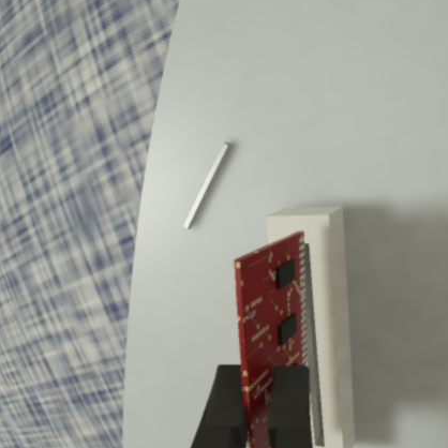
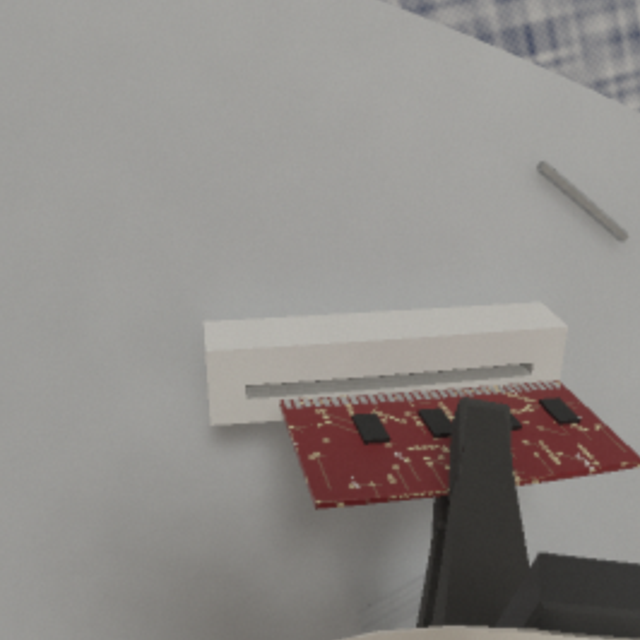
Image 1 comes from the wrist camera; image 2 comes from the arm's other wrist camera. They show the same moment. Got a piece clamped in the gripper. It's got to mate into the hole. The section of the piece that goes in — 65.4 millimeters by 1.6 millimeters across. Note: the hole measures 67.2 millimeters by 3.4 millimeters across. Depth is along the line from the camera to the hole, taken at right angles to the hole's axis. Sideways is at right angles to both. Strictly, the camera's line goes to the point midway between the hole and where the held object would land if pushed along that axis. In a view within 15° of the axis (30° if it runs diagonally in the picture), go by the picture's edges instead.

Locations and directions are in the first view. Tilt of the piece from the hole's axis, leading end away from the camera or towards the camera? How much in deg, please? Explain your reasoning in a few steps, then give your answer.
Leading end at (304, 346)
30 mm back along its center line: (259, 393)
If it were straight, that would be at (263, 398)
The difference has a component of 1.9 px towards the camera
At about 3.37 px/mm, that's 1.9 / 3.37 = 0.6 mm
Its back end leans asin(0.6 / 30) = 1° that way, so its leading end points away from the camera
Answer: away, 1°

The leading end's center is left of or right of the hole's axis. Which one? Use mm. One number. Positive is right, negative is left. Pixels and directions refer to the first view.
-3.2

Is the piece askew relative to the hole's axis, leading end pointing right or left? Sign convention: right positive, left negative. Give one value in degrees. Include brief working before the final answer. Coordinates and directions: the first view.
Leading end at (304, 346)
30 mm back along its center line: (259, 393)
If it were straight, that would be at (263, 398)
The difference has a component of 5.8 px left
At about 4.35 px/mm, that's 5.8 / 4.35 = 1.3 mm
Its back end leans asin(1.3 / 30) = 2° that way, so its leading end points right
Answer: 2

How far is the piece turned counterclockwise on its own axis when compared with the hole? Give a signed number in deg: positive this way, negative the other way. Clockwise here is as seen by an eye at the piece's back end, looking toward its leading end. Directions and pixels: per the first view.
-2

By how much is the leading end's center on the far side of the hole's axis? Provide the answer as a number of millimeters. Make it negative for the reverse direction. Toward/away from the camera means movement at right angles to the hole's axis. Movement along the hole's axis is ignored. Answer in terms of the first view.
-4.5
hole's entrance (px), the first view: (312, 354)
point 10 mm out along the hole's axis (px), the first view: (301, 369)
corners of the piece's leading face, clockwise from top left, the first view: (298, 235), (304, 235), (309, 440), (304, 439)
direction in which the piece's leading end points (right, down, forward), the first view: [0.30, -0.24, 0.92]
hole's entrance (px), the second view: (396, 381)
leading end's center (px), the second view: (427, 393)
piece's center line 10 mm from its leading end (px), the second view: (443, 415)
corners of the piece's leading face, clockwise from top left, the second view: (285, 399), (553, 380), (552, 386), (285, 405)
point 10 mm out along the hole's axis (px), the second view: (408, 403)
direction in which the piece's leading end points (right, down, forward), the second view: [-0.28, -0.34, 0.90]
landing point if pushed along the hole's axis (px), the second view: (419, 379)
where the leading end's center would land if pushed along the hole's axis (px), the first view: (311, 337)
